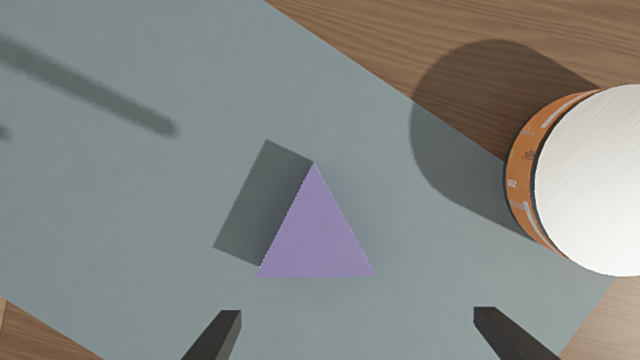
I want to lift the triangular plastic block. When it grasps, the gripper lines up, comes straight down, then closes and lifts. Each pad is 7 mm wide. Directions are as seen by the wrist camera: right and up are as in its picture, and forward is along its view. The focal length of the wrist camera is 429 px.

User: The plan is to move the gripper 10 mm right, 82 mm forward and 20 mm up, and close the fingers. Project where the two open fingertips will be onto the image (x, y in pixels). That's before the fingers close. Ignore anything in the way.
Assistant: (288, 229) and (435, 227)

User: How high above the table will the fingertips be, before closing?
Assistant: 3 mm

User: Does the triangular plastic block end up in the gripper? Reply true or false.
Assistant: false

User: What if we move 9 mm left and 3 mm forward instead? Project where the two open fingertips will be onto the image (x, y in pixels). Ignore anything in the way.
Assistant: (217, 314) and (444, 311)

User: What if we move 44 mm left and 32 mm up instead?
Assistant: (110, 222) and (341, 218)

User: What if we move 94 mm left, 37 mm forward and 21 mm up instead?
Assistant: (34, 239) and (217, 236)

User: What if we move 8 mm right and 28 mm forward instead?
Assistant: (275, 294) and (468, 292)
